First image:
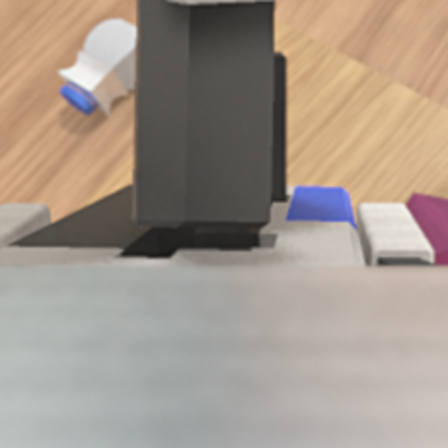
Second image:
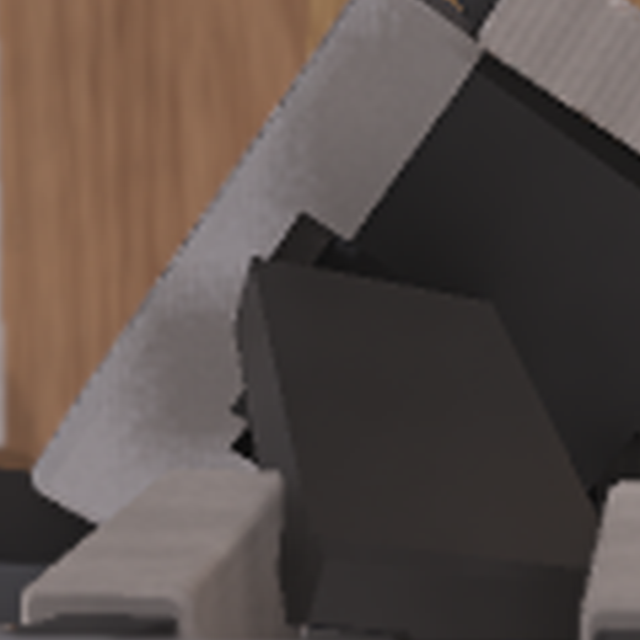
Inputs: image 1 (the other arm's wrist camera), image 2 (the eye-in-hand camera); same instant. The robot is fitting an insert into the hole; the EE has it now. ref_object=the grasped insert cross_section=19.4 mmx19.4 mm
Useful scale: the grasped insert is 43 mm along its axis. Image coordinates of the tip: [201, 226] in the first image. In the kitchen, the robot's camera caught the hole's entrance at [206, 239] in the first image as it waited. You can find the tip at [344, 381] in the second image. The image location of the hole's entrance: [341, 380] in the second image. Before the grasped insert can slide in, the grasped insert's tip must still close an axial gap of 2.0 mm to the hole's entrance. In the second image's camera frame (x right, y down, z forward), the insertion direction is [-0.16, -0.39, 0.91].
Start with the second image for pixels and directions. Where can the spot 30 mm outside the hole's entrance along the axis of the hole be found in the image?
[315, 531]
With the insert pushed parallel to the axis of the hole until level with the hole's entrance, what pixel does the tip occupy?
[345, 373]
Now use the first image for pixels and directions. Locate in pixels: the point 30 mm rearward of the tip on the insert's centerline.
[205, 24]
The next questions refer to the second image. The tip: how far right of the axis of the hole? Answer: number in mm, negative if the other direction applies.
0
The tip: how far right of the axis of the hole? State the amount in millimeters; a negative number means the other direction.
0
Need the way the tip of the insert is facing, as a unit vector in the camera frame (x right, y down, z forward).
[-0.32, -0.49, 0.81]
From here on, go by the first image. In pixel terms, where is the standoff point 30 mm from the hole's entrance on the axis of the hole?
[200, 29]
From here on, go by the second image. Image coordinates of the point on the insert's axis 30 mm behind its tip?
[402, 581]
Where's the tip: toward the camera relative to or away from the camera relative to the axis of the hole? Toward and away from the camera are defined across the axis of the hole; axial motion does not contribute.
Toward
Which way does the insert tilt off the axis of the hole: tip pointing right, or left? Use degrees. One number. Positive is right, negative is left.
-11
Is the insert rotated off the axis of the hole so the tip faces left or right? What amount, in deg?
Left, 11°
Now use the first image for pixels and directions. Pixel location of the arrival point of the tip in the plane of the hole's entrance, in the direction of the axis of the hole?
[201, 239]
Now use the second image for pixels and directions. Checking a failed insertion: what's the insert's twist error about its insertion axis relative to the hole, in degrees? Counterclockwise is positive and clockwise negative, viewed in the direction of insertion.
20°
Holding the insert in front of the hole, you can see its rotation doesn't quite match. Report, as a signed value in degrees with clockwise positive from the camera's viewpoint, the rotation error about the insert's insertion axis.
-20 degrees
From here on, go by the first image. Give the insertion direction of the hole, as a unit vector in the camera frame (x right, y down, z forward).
[0.00, 0.98, 0.21]
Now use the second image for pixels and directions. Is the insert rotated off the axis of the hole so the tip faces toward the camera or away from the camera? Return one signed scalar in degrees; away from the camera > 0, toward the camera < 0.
-6
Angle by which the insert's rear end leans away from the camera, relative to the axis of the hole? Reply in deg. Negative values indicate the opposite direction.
6
